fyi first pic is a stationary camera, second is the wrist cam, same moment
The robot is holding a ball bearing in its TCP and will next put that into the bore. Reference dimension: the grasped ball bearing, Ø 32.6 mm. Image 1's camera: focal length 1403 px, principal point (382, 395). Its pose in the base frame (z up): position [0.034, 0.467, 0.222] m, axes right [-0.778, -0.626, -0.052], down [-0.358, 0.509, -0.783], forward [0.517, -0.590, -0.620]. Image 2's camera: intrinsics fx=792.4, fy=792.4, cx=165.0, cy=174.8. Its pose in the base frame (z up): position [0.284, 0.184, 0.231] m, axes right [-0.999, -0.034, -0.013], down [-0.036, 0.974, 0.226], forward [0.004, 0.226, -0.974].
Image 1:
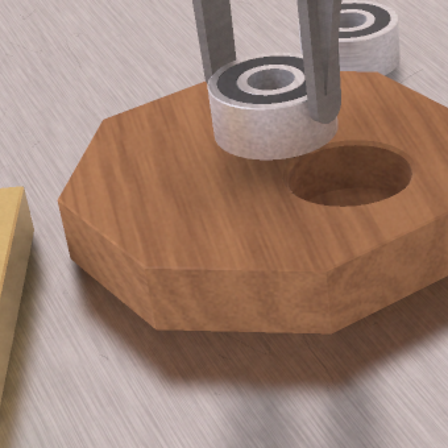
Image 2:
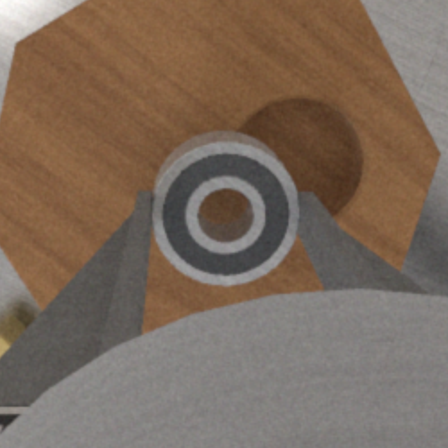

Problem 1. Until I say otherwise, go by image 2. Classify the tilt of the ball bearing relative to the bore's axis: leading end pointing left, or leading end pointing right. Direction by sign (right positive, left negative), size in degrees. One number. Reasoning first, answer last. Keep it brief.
Leading end at (222, 199)
10 mm back along its center line: (224, 210)
If it were straight, that would be at (224, 210)
The difference has a component of 0.0 px left
At about 4.48 px/mm, that's 0.0 / 4.48 = 0.0 mm
Its tail end leans asin(0.0 / 10) = 0° that way
Answer: 0
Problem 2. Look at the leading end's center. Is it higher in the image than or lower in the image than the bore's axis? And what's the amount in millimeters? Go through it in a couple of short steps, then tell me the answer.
Leading end at (222, 199), bore at (297, 165)
Gap along the axis ≈ 10.0 mm
Pushed straight in, it lands at (219, 188)
Its miss has a component of 23.4 px toward the bottom of the picture
Scale that way ≈ 3.94 px/mm
Offset = 23.4 / 3.94 = 5.9 mm
Answer: lower, 5.9 mm
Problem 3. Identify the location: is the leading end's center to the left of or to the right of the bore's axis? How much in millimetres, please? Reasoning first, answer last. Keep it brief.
Leading end at (222, 199), bore at (297, 165)
Gap along the axis ≈ 10.0 mm
Pushed straight in, it lands at (219, 188)
Its miss has a component of 76.7 px left
Scale that way ≈ 4.05 px/mm
Offset = 76.7 / 4.05 = 18.9 mm
Answer: left, 18.9 mm
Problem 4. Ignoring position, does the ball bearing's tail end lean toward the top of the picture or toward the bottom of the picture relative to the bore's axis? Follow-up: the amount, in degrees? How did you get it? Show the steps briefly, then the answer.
Leading end at (222, 199)
10 mm back along its center line: (224, 210)
If it were straight, that would be at (224, 210)
The difference has a component of 0.0 px toward the top of the picture
At about 4.32 px/mm, that's 0.0 / 4.32 = 0.0 mm
Its tail end leans asin(0.0 / 10) = 0° that way
Answer: 0°
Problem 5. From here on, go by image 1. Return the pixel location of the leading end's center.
(276, 129)
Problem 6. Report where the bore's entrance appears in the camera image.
(349, 172)
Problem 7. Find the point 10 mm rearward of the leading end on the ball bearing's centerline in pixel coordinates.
(272, 94)
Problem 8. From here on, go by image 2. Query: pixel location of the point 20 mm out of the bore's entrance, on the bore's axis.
(310, 184)
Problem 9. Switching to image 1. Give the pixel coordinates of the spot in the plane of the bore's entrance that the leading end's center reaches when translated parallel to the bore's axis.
(279, 163)
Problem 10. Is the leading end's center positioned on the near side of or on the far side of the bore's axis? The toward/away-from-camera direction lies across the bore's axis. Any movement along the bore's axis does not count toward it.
far side
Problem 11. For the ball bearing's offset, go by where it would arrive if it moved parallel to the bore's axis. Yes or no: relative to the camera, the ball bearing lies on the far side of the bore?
Yes
